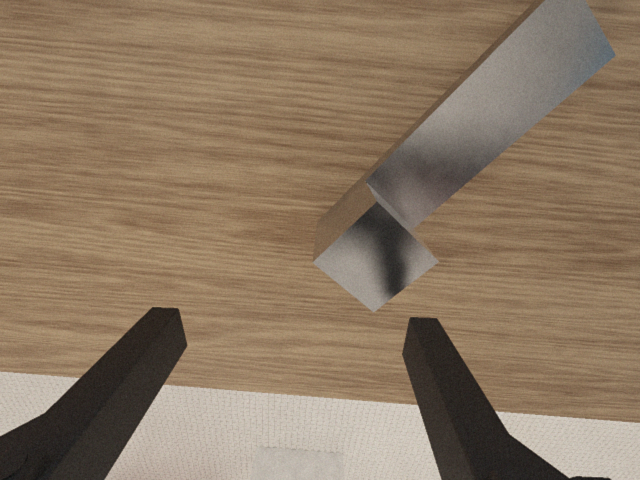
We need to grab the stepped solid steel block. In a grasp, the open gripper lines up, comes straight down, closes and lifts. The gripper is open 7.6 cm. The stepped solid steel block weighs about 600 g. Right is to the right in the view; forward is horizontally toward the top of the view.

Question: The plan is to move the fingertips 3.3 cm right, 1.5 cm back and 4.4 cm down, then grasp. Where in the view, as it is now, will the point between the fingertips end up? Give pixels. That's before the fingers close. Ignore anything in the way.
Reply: [369, 293]

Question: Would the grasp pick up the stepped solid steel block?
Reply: No.
